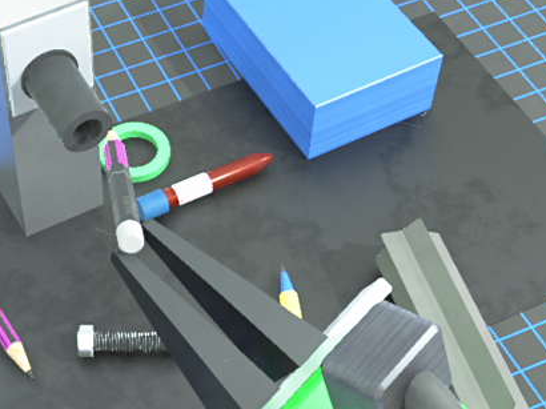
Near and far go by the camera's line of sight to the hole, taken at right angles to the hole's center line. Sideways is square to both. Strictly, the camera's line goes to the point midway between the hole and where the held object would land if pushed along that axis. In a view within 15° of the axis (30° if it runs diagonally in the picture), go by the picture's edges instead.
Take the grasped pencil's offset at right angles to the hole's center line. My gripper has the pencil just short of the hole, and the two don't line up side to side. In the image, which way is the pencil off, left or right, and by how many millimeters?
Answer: Right, 8.9 mm

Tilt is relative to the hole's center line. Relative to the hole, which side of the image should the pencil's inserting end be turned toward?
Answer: Left

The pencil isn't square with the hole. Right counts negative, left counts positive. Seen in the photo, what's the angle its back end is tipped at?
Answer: 10°

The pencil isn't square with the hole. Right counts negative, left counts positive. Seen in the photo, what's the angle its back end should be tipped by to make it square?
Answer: -10°

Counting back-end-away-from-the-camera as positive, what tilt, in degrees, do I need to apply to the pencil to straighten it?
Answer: 30 degrees
